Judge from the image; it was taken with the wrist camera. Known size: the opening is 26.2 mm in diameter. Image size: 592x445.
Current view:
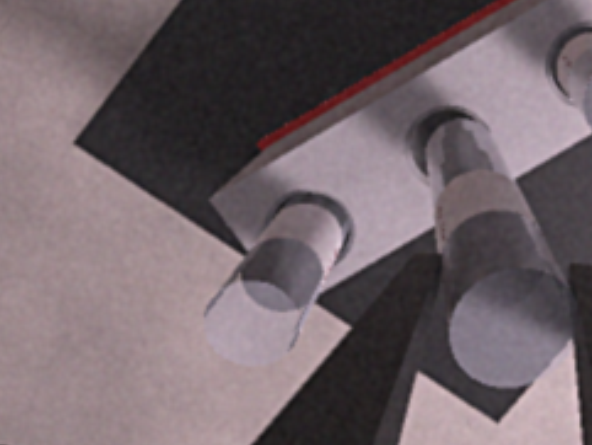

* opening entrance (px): [449, 148]
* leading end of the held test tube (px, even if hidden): [461, 152]
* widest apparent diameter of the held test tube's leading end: 64 px
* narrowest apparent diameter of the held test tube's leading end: 60 px
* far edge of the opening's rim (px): [445, 185]
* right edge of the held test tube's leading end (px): [492, 154]
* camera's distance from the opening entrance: 22.9 cm
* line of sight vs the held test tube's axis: 18°
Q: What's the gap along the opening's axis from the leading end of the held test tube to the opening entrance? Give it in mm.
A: Hard to tell at this size: probably 0 to 17 mm. A closer look would settle it.
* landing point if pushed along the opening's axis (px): [461, 149]
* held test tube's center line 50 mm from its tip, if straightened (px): [457, 205]
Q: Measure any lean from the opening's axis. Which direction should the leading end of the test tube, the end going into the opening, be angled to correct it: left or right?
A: right
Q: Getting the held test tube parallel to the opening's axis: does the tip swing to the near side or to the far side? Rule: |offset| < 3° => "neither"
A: neither
